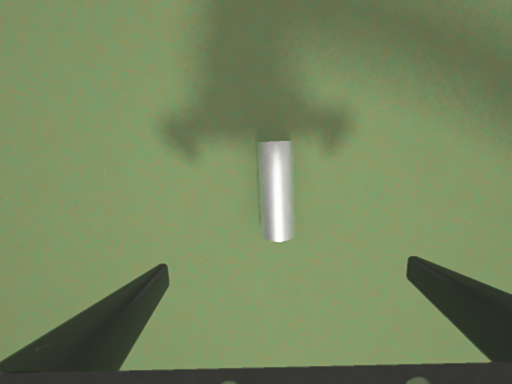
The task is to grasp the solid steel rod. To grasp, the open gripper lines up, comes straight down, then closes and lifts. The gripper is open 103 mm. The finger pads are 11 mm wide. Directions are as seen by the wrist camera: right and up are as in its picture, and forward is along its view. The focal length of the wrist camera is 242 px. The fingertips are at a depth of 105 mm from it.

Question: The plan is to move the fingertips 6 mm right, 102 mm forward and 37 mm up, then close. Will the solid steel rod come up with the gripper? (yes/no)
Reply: yes

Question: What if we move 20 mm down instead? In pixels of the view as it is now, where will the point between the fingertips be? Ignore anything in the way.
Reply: (286, 316)

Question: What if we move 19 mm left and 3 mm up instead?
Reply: (243, 263)

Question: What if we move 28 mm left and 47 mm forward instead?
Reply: (233, 246)

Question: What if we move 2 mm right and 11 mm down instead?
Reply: (290, 295)

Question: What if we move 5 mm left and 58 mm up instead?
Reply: (276, 137)

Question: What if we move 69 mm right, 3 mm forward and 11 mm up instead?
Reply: (440, 244)

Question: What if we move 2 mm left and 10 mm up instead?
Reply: (281, 248)

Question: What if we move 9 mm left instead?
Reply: (264, 270)
